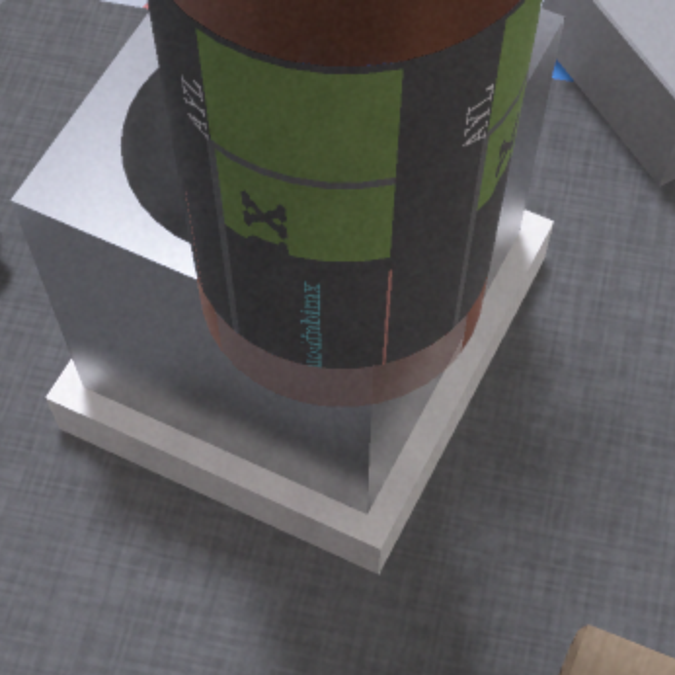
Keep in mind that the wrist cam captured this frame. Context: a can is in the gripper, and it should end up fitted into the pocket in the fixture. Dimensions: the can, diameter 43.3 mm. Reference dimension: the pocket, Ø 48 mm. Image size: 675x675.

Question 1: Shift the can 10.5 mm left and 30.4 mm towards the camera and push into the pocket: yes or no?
No. That move goes the wrong way. Shift the can 10.5 mm left and 30.4 mm away from the camera. Then guide it straight in.
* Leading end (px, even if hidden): (341,290)
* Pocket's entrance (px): (267,138)
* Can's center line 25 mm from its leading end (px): (342,181)
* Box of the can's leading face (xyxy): [214, 186, 468, 401]
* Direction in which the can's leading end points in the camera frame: [-0.01, 0.36, 0.93]
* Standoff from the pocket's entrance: 0.4 mm
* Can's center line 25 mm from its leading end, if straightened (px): (341,180)
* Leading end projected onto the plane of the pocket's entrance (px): (341,291)
